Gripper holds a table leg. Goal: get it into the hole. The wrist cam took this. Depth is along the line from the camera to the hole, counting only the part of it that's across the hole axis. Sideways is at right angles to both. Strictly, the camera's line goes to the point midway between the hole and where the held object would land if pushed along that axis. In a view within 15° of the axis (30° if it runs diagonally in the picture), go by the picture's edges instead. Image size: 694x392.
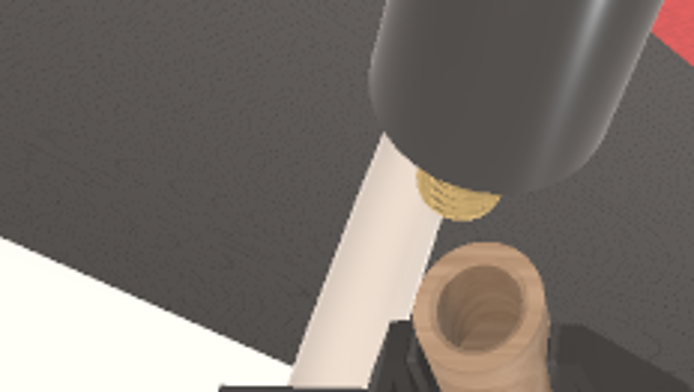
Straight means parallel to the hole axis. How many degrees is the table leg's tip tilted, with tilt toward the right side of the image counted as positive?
-17.6°
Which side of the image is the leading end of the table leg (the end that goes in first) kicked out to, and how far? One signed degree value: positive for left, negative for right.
17.6°
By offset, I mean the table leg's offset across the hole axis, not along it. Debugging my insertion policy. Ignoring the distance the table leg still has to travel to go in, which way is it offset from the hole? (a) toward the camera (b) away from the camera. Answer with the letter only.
b
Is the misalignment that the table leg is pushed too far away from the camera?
Yes
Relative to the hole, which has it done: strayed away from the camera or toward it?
away
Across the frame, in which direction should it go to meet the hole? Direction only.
left
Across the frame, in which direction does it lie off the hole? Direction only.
right
